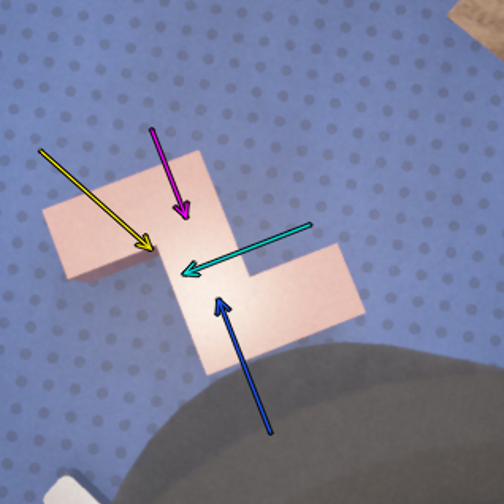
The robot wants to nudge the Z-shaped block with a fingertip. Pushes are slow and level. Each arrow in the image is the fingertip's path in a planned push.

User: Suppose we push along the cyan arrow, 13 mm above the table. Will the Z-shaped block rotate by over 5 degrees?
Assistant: No.
